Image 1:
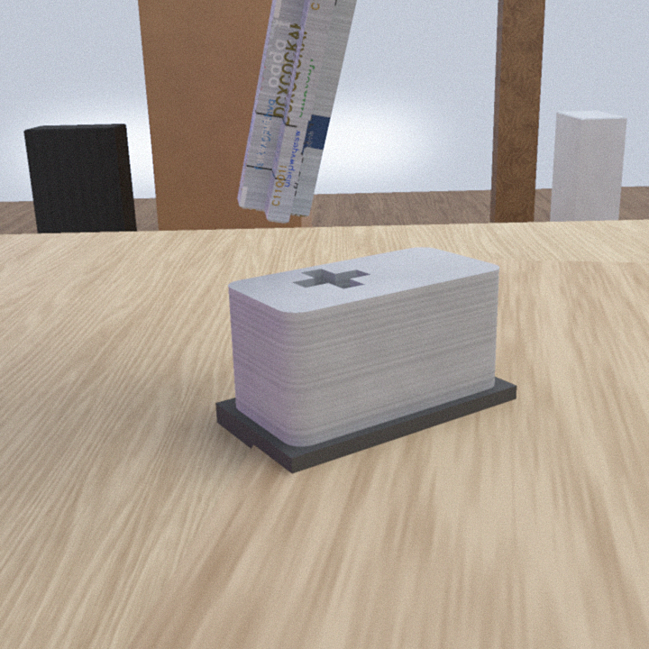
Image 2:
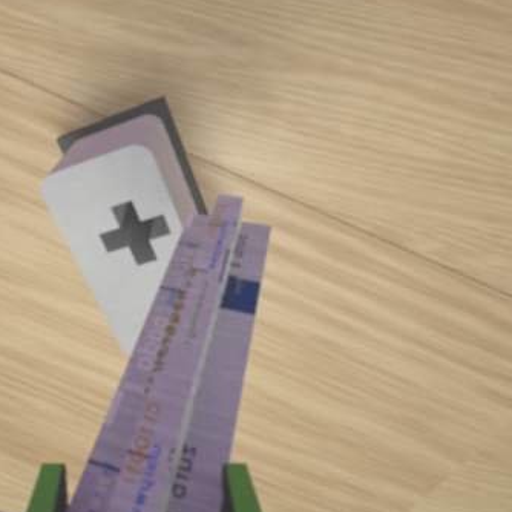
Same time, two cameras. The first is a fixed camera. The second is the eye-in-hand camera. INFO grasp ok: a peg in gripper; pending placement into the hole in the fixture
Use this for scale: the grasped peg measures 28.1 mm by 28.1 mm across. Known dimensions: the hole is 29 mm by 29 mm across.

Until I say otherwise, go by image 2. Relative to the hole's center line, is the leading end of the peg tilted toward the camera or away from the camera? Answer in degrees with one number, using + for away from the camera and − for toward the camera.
-13
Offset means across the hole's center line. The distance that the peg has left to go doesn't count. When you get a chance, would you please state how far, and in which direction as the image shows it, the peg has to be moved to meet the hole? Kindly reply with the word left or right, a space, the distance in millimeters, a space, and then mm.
left 35 mm
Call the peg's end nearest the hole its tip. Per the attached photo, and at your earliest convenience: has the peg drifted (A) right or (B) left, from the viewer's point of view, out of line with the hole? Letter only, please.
A
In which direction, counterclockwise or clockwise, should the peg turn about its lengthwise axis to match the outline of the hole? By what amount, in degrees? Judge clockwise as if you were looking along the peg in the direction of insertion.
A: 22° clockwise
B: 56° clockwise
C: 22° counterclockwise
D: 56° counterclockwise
C
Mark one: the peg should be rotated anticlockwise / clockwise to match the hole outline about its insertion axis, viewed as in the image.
anticlockwise
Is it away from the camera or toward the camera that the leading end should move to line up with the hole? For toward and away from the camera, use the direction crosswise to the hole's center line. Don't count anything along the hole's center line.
away
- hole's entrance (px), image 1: x=331, y=278
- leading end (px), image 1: x=272, y=209
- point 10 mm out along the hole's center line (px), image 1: x=331, y=251
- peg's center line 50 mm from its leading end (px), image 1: x=297, y=84
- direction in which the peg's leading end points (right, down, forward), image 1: [-0.21, 0.86, 0.45]
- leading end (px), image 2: x=229, y=226
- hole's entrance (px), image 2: x=134, y=234
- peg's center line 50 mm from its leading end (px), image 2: x=196, y=339
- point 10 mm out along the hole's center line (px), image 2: x=131, y=246
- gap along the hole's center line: 20 mm
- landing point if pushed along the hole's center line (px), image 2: x=227, y=203
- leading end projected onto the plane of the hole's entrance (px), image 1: x=275, y=258
